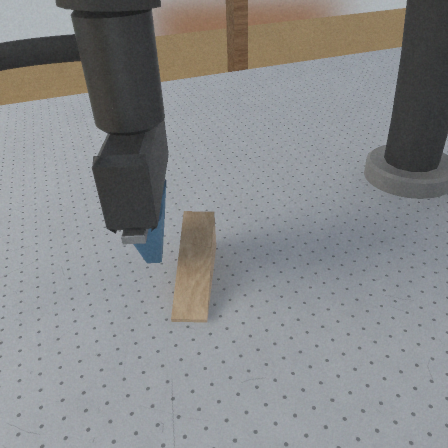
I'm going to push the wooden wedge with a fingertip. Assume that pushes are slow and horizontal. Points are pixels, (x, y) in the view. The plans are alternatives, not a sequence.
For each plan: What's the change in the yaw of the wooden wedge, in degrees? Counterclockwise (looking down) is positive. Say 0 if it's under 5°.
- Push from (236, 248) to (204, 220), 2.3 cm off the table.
20
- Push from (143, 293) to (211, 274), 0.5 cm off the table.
44
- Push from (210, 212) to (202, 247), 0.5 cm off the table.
0
